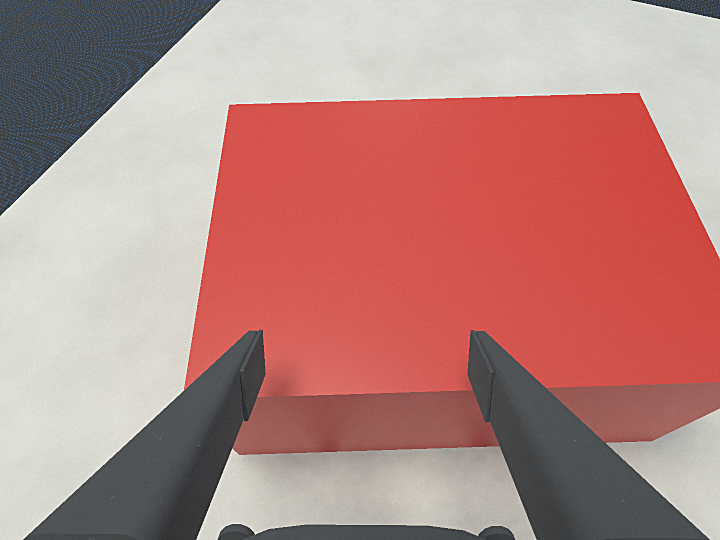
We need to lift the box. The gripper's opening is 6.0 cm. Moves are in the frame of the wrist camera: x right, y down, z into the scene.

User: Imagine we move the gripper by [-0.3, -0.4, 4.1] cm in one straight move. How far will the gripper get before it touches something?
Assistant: About 2.2 cm

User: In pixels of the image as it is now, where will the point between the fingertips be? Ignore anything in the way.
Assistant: [358, 322]

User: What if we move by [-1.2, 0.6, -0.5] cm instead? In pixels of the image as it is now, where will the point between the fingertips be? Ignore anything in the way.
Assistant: [322, 376]

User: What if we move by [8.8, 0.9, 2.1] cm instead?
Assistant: [627, 368]
